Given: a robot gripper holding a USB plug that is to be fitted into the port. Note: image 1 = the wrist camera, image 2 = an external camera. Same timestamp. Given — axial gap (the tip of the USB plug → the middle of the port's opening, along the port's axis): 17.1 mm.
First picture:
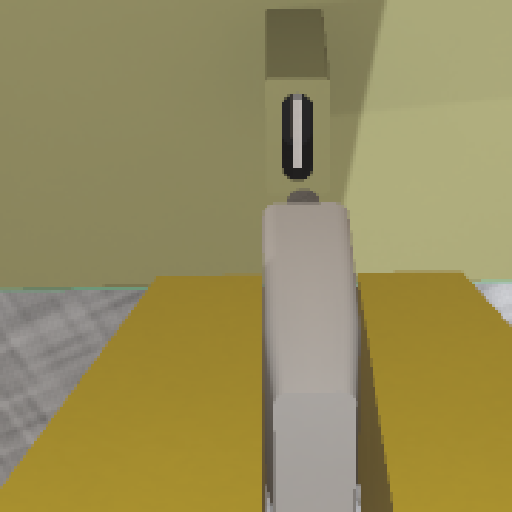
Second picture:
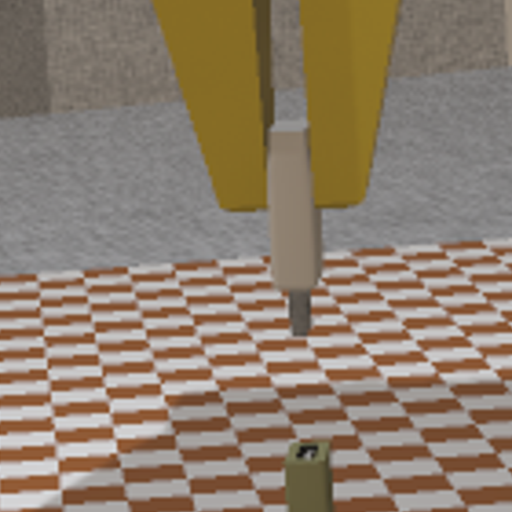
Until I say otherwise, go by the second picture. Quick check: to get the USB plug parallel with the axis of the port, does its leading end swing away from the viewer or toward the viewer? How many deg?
0 degrees
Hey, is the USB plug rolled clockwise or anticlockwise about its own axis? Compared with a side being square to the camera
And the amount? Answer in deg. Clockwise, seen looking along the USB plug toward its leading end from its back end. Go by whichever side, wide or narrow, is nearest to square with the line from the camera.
Can't tell exactly from this view: probably between 21 degrees clockwise and 8 degrees anticlockwise. I'd look again from closer, or from another side.
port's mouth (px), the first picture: [297, 137]
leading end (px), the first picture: [303, 234]
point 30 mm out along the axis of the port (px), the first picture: [306, 325]
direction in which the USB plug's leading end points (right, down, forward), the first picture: [-0.05, -0.49, 0.87]
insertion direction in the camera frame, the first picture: [-0.05, -0.49, 0.87]
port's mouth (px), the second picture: [307, 451]
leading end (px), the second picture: [301, 330]
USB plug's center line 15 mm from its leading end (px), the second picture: [295, 224]
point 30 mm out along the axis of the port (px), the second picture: [296, 239]
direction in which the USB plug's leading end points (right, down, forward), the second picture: [0.05, 1.00, 0.07]
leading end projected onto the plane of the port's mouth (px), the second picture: [307, 451]
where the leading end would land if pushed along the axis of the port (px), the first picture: [298, 137]
